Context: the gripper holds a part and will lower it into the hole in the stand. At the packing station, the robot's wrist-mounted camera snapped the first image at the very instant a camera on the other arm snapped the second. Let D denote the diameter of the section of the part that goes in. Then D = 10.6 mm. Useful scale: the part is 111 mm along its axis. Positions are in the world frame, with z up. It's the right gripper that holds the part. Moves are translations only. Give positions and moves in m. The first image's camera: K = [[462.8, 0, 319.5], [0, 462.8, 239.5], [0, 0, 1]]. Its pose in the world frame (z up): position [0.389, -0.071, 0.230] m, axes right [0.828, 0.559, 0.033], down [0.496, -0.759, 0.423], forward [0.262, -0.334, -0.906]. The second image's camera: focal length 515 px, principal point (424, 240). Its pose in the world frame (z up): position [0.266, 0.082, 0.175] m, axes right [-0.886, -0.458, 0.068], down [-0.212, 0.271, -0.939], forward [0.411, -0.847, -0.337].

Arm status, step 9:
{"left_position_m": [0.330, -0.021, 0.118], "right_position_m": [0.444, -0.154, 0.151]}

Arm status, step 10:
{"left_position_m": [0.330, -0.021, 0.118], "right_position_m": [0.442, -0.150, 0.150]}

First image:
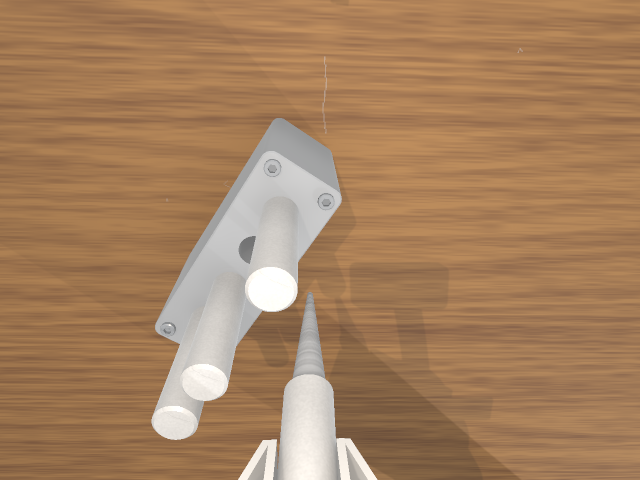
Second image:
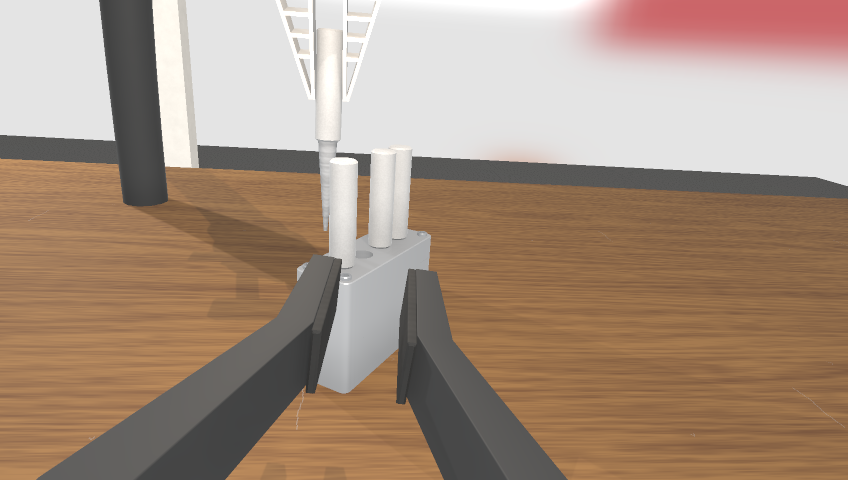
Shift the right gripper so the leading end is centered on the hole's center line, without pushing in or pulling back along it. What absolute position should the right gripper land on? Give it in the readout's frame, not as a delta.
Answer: [0.416, -0.149, 0.150]

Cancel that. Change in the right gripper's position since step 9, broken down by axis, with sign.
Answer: [-0.002, 0.004, -0.001]
